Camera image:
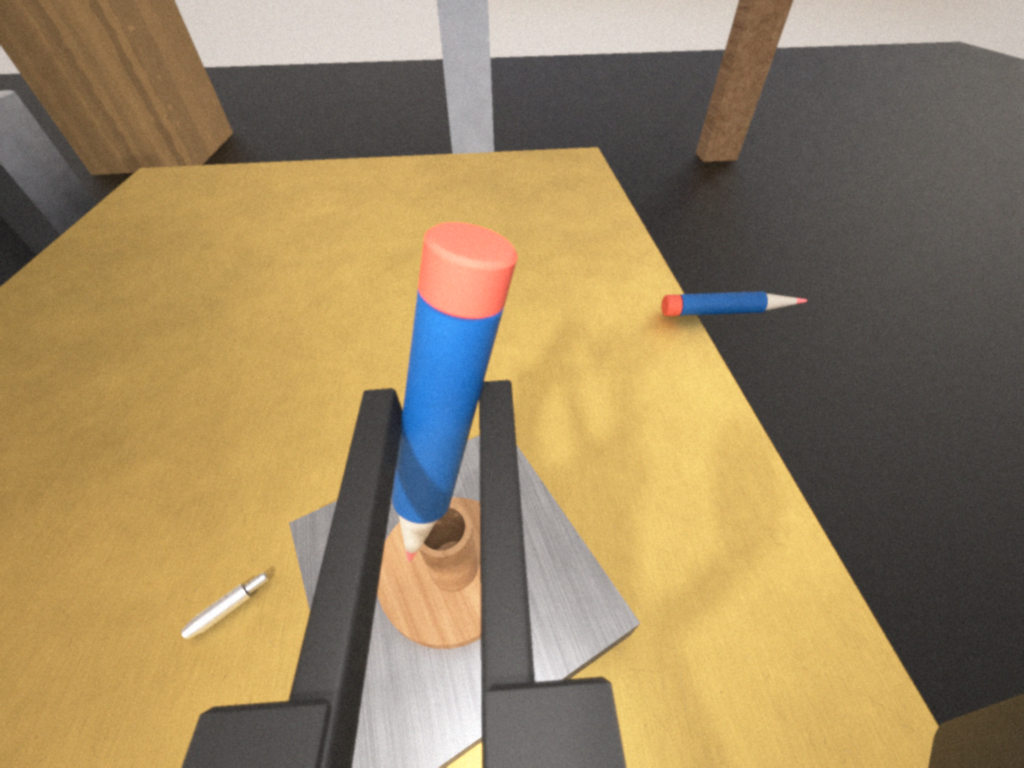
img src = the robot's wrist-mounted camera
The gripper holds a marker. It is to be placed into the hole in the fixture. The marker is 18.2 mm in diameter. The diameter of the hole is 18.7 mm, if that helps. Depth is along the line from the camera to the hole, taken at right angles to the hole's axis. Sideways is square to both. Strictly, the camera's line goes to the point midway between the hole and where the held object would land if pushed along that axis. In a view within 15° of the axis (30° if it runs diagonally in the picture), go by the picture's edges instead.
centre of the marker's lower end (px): (409, 559)
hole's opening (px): (442, 528)
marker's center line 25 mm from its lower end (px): (417, 522)
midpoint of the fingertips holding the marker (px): (440, 395)
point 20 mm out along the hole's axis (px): (435, 505)
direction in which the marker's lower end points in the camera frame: [-0.24, 0.74, 0.63]
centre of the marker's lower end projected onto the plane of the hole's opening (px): (414, 568)
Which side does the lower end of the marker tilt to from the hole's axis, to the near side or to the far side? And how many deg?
0°
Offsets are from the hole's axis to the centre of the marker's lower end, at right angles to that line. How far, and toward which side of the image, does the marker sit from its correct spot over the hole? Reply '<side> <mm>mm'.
left 15.5mm
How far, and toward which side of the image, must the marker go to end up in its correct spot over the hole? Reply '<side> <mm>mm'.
right 15.5mm
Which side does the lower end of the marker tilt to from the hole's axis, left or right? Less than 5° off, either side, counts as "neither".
left
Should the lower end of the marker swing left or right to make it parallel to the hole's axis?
right
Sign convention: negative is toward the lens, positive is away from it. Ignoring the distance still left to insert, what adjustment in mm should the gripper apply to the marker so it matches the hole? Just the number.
10.3
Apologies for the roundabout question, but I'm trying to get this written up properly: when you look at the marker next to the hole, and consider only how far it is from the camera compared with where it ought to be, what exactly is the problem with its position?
It's too close to the camera
